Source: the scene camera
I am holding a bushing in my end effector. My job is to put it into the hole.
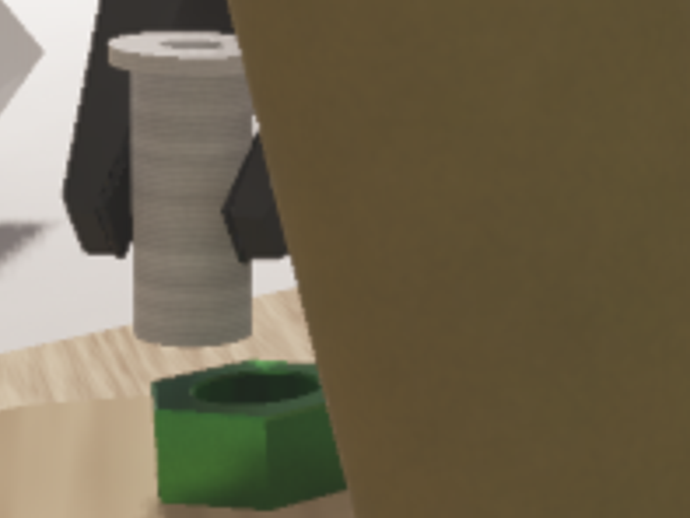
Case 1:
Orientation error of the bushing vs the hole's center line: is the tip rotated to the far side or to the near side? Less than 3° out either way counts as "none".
none
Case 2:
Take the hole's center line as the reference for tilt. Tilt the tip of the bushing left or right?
Right
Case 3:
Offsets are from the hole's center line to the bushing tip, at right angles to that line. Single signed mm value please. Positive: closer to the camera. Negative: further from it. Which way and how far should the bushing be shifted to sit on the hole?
12.1
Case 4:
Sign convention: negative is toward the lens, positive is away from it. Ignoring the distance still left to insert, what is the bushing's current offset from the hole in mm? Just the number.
12.1
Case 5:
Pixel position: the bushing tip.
(193, 332)
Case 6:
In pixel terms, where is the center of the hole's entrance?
(256, 386)
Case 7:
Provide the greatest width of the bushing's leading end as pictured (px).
119
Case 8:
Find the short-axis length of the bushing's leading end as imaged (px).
30
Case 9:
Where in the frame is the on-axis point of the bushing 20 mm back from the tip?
(192, 154)
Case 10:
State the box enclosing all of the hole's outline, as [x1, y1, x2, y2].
[193, 370, 319, 403]
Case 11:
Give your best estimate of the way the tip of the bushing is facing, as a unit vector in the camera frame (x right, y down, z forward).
[-0.07, 0.97, 0.24]
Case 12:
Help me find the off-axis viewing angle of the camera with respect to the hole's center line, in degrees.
75
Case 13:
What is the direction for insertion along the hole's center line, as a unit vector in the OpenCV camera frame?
[-0.01, 0.97, 0.23]
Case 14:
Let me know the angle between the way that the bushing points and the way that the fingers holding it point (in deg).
59
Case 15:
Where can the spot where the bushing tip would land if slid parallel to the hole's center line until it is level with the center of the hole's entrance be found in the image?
(195, 362)
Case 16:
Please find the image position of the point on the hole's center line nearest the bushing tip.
(255, 355)
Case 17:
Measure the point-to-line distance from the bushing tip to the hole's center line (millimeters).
13.6
